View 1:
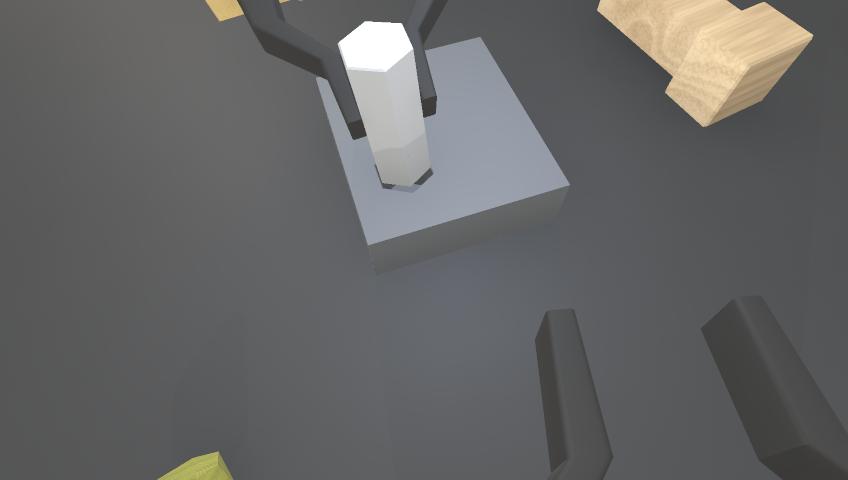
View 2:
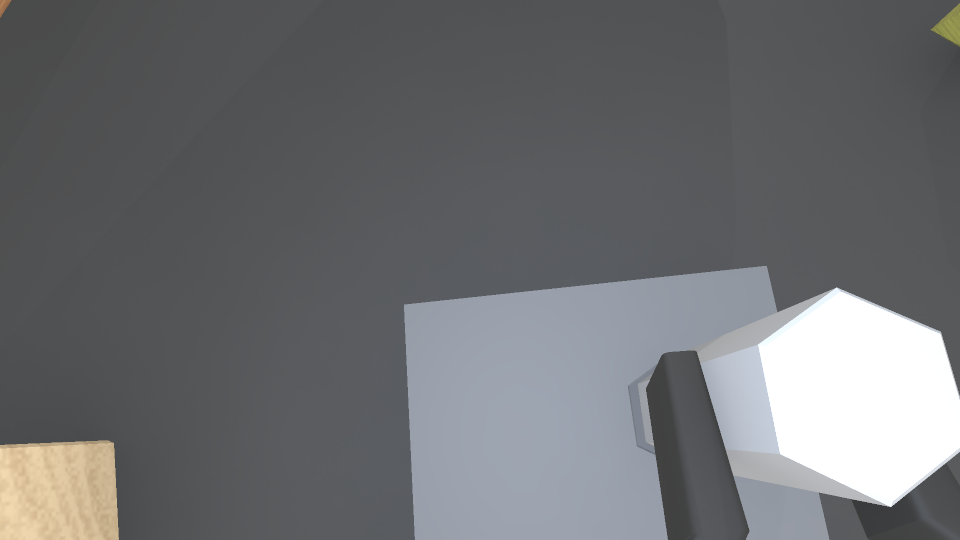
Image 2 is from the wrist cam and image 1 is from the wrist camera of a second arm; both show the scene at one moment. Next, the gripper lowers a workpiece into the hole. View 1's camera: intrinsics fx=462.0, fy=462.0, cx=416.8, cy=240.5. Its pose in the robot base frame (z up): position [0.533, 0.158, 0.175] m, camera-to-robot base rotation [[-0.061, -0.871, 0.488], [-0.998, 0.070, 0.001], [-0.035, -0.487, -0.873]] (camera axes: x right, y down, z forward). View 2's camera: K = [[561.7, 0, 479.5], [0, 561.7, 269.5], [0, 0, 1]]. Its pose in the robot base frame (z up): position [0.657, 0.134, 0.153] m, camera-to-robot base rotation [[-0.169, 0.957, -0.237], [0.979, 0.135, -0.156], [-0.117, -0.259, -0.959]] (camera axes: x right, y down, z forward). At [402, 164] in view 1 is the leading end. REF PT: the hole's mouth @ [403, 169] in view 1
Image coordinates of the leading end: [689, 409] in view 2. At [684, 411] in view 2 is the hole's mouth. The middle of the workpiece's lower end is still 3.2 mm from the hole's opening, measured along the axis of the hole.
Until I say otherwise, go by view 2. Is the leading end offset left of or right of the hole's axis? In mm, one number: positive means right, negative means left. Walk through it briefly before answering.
Leading end at [689, 409], hole at [684, 411]
Gap along the axis ≈ 3.2 mm
Pushed straight in, it lands at [686, 409]
Its miss has a component of 1.7 px right
Scale that way ≈ 4.91 px/mm
Offset = 1.7 / 4.91 = 0.3 mm
Answer: 0.3

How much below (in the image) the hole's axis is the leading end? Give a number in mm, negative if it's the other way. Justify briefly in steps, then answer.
Leading end at [689, 409], hole at [684, 411]
Gap along the axis ≈ 3.2 mm
Pushed straight in, it lands at [686, 409]
Its miss has a component of 1.6 px up in the image
Scale that way ≈ 4.91 px/mm
Offset = 1.6 / 4.91 = 0.3 mm
Answer: -0.3

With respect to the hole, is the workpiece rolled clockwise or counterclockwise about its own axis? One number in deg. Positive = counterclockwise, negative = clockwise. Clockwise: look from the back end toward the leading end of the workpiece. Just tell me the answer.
-1

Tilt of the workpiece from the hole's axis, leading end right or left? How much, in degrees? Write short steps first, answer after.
Leading end at [689, 409]
50 mm back along its center line: [825, 395]
If it were straight, that would be at [790, 400]
The difference has a component of 36.6 px right
At about 8.85 px/mm, that's 36.6 / 8.85 = 4.1 mm
Its back end leans asin(4.1 / 50) = 5° that way, so its leading end points left
Answer: Left, 5 degrees
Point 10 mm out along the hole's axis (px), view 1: [402, 152]
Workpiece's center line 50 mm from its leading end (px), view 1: [379, 65]
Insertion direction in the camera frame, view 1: [0.04, 0.49, 0.87]
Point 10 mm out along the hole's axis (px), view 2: [696, 410]
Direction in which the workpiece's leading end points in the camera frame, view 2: [0.04, 0.27, 0.96]
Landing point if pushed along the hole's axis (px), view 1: [403, 169]

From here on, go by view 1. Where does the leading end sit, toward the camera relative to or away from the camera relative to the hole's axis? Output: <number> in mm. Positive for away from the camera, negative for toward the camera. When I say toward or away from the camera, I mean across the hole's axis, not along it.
-0.4
